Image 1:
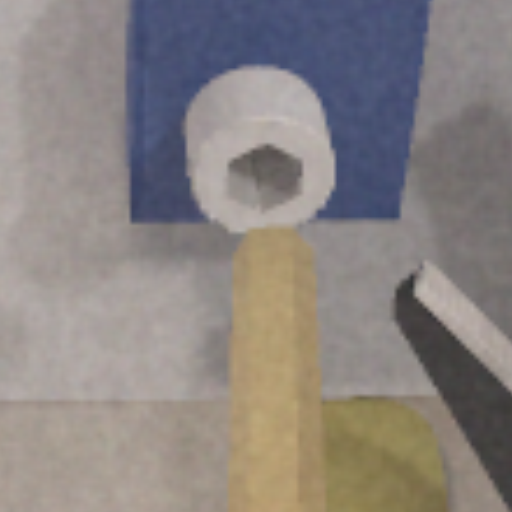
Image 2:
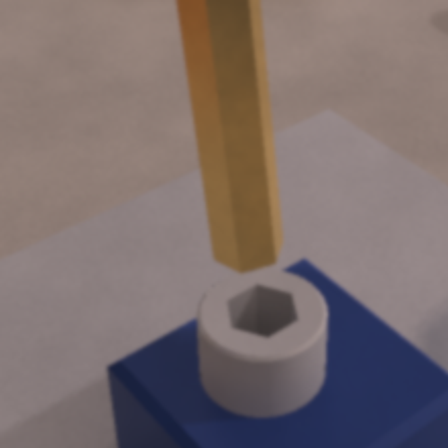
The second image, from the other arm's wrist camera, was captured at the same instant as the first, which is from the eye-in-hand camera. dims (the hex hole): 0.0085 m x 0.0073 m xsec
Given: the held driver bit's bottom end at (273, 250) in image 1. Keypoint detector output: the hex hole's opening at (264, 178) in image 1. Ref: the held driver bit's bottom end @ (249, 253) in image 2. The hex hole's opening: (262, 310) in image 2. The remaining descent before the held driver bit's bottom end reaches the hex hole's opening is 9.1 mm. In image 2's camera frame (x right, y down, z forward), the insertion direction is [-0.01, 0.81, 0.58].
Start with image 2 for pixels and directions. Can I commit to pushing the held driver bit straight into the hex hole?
Not yet. Tilt the held driver bit's rear end 5° to the right and 3° toward the viewer, pivoting on its tip. Twist it 21° anticlockwise, as seen from its rear end. Move the held driver bit 1 mm to the right and 1 mm away from the viewer. Then push it straight in.
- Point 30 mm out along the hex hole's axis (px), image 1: (302, 395)
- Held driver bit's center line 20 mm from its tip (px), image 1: (275, 407)
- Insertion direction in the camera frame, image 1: [0.01, -0.64, 0.77]
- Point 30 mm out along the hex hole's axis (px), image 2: (260, 77)
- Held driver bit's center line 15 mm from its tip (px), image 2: (234, 130)
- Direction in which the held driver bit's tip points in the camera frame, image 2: [0.07, 0.84, 0.54]
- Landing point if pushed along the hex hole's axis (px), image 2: (250, 316)
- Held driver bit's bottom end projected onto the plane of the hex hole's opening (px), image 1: (262, 192)
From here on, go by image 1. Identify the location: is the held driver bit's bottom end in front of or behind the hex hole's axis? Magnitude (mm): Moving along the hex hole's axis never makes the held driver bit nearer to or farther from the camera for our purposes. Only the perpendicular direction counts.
Behind, 2 mm
